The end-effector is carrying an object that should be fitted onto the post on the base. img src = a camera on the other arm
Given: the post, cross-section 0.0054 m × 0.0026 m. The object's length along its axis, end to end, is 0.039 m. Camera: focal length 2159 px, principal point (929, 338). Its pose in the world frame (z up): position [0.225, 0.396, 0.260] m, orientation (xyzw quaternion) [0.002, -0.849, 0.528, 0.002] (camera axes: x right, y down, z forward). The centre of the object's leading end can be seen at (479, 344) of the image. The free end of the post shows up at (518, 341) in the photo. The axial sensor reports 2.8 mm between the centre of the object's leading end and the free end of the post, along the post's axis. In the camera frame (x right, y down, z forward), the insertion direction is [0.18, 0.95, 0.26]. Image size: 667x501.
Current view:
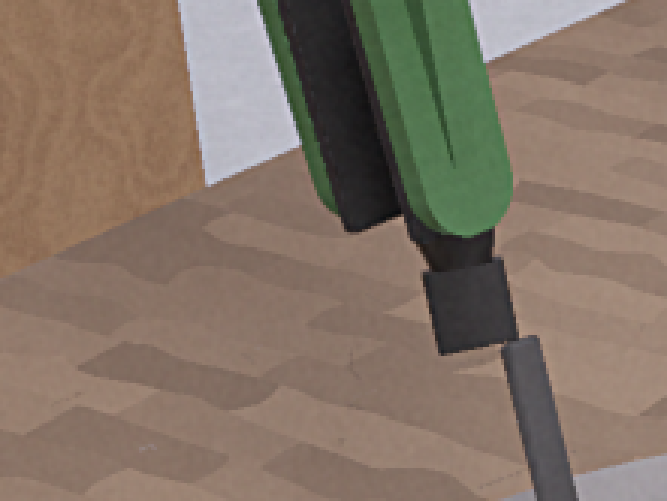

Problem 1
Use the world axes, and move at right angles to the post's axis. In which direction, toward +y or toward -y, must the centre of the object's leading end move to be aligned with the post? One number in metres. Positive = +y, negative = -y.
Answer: -0.0099

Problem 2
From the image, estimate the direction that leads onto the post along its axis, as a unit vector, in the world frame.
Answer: [-0.19, 0.18, -0.96]

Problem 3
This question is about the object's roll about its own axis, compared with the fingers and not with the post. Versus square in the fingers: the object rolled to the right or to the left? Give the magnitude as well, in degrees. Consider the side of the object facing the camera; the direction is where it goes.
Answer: Left, 32 degrees

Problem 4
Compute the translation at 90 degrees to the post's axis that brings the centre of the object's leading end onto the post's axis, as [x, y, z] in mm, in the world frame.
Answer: [-2.2, -9.9, -1.4]

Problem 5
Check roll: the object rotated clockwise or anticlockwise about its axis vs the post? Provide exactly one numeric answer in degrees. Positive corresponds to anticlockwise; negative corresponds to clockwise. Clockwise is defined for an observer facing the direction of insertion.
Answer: -31

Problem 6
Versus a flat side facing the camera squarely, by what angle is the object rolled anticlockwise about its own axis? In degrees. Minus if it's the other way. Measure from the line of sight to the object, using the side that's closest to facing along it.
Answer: -1

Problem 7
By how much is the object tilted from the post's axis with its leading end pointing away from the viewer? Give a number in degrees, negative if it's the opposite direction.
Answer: -5

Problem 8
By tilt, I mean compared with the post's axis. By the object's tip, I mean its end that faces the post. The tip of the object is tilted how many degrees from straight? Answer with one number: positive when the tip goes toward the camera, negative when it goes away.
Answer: +5°

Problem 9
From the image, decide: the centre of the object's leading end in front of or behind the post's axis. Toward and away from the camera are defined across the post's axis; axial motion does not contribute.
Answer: In front

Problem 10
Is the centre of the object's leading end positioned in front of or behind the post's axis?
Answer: In front
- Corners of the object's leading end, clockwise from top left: (438, 349), (518, 332), (520, 340), (438, 357)
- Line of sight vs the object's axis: 82 degrees
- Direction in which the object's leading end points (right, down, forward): [0.18, 0.97, 0.17]
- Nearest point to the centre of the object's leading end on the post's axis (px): (513, 319)
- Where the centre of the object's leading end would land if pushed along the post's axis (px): (484, 367)
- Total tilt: 5 degrees
